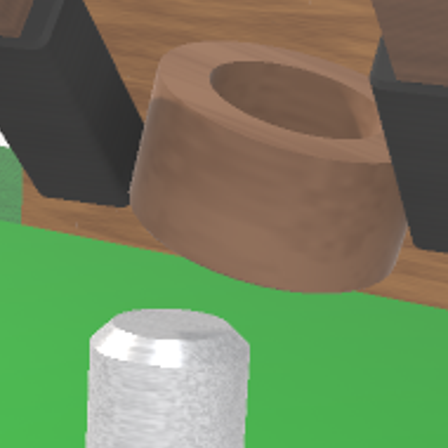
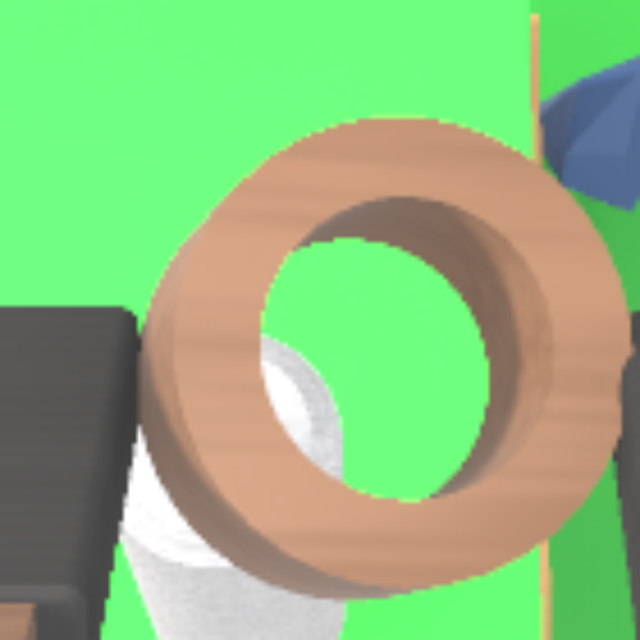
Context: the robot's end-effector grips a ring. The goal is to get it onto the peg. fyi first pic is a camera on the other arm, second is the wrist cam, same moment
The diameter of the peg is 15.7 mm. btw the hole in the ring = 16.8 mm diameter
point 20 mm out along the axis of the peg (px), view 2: (200,342)
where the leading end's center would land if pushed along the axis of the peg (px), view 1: (256,335)
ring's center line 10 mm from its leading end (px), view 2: (395,354)
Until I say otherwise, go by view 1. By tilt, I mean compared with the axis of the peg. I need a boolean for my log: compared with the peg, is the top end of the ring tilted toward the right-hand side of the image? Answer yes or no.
yes
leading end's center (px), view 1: (263,226)
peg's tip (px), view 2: (218,437)
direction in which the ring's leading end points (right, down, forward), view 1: [-0.26, 0.85, 0.46]
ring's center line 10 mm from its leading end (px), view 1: (289,130)
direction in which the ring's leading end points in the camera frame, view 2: [-0.35, 0.28, 0.90]
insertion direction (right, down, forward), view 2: [-0.11, 0.43, 0.90]
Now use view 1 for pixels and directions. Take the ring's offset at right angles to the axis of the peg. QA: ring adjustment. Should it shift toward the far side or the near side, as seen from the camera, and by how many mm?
Far side, 2.2 mm
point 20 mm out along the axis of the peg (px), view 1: (182,120)
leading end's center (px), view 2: (353,378)
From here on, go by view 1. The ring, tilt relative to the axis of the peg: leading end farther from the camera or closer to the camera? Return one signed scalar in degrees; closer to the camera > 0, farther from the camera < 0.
-12.9
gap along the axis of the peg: 10.8 mm
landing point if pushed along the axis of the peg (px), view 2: (353,426)
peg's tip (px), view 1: (171,324)
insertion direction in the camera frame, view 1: [-0.07, 0.96, 0.28]
